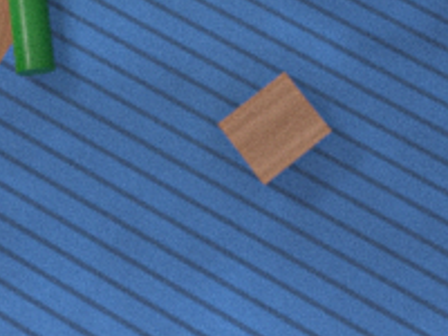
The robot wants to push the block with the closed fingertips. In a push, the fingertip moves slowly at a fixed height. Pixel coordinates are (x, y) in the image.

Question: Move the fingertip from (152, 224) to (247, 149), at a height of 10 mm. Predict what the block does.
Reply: It slides along with almost no turn.
